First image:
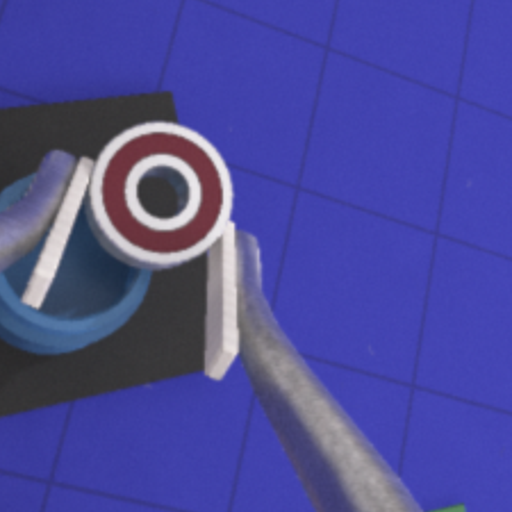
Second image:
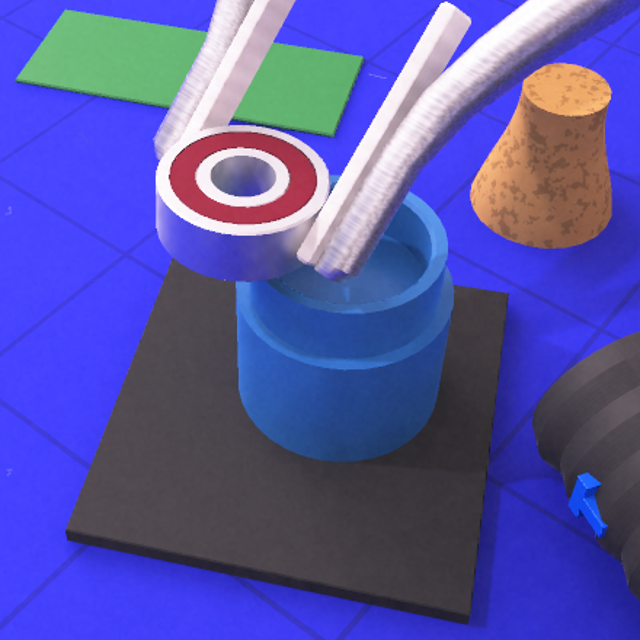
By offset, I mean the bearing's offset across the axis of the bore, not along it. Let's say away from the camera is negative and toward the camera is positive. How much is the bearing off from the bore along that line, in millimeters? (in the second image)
+2.0 mm
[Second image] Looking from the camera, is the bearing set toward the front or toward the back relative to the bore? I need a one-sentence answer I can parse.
It is set toward the front.
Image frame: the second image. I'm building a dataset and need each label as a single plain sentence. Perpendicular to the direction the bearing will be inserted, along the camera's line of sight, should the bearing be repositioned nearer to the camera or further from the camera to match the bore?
It should be repositioned further from the camera.
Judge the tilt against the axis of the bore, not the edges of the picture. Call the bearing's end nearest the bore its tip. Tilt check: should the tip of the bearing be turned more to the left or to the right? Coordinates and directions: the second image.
right
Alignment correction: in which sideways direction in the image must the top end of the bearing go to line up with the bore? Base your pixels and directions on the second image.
Left
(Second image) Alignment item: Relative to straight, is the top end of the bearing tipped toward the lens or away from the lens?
The top end is tipped 2.6° away from the lens.
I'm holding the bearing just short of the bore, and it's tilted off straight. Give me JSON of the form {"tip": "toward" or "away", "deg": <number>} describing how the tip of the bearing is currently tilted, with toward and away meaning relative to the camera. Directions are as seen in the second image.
{"tip": "toward", "deg": 2.6}
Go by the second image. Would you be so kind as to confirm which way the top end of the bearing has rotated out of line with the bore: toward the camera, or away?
Away
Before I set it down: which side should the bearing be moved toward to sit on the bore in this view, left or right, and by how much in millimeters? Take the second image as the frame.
Right, 15.2 millimeters
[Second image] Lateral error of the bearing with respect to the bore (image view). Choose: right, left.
Left
